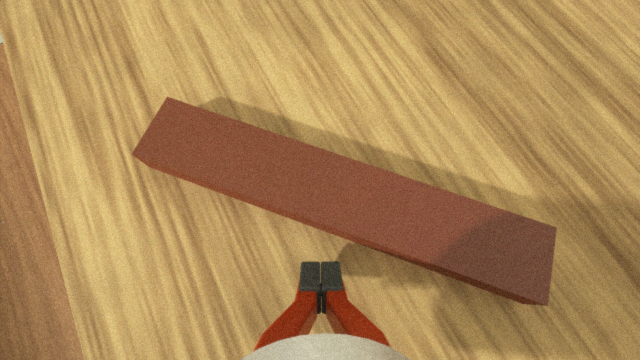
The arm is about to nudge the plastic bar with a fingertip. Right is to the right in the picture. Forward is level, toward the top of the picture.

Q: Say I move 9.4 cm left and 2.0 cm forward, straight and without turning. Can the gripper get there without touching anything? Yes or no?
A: Yes
